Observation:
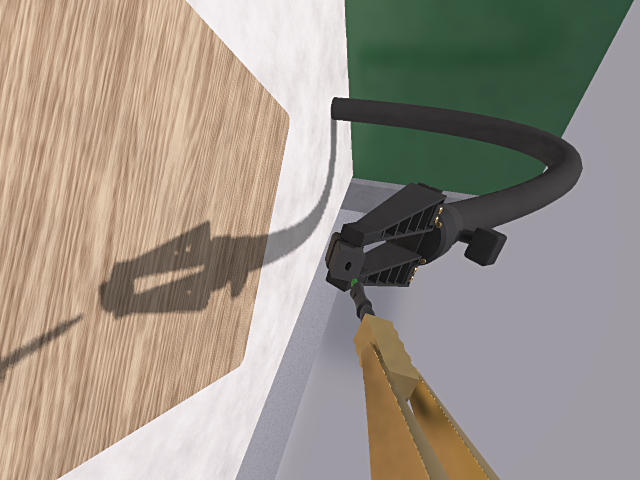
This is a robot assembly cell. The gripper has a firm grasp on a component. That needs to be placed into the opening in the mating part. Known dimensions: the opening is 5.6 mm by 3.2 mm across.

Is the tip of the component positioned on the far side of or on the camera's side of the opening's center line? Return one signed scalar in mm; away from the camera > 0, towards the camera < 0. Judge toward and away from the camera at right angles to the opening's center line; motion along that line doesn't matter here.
0.4
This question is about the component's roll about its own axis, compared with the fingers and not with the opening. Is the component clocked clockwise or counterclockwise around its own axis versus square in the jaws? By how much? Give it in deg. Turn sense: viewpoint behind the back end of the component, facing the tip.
Can't tell exactly from this view: somewhere between 12 deg clockwise and 19 deg counterclockwise. A closer look or another angle would help.
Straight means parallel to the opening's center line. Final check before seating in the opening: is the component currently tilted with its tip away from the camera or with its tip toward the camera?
It is tilted with its tip 5° away from the camera.
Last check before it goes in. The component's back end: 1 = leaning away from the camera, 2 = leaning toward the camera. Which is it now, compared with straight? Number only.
2
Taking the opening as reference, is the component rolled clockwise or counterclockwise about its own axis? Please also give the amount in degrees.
Can't tell exactly from this view: somewhere between 15 deg clockwise and 16 deg counterclockwise. I'd look again from closer, or from another side.
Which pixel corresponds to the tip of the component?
(353,280)
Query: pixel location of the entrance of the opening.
(348,266)
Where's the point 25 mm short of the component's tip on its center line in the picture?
(361,302)
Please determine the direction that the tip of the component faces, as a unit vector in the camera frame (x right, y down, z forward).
[-0.07, -0.30, 0.95]
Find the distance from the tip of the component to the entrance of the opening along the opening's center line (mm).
16.1
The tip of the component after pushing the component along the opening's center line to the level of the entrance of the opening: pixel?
(348,266)
